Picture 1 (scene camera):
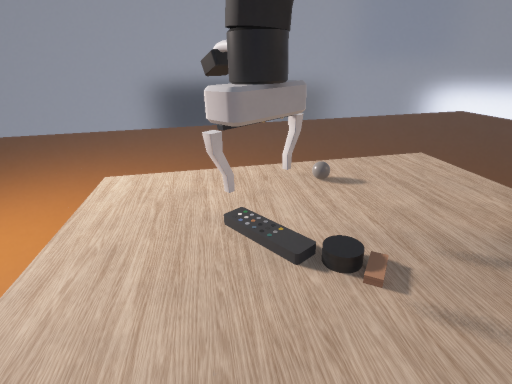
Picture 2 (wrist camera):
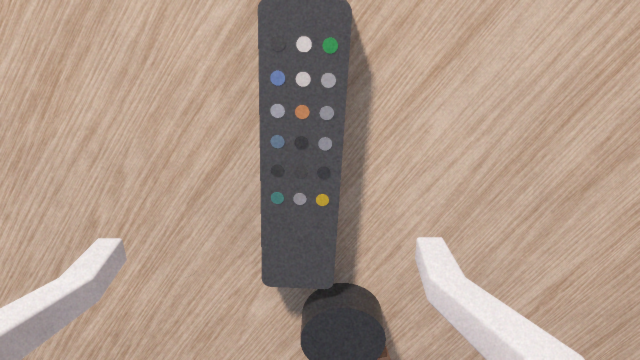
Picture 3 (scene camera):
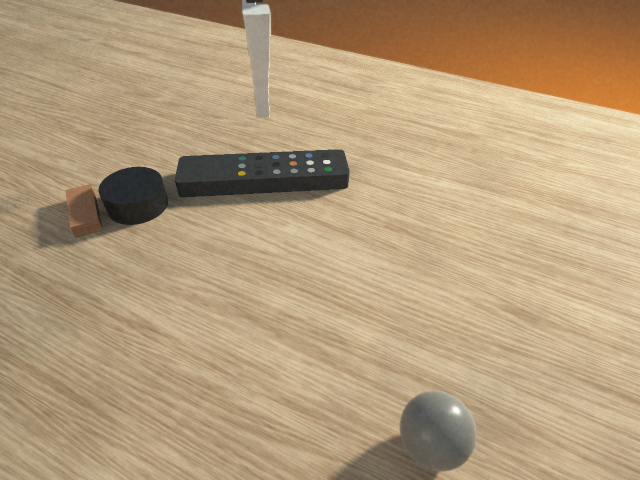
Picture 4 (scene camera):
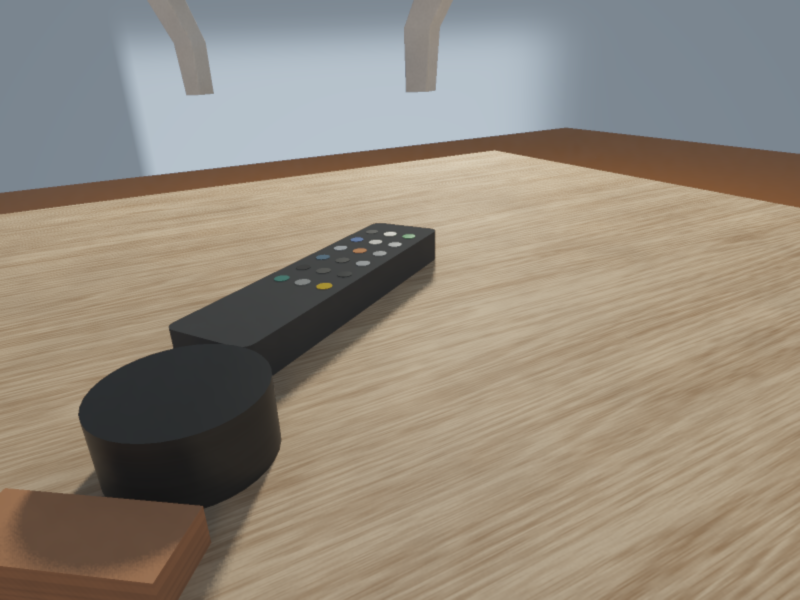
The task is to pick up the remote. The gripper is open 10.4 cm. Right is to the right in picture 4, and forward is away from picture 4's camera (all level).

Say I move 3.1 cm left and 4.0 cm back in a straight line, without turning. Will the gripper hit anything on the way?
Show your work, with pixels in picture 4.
Path of the gripper's tip: [299, 93] to [197, 102]
Height above the table: 9.6 cm to 9.6 cm
Nothing is in the way.
Answer: No
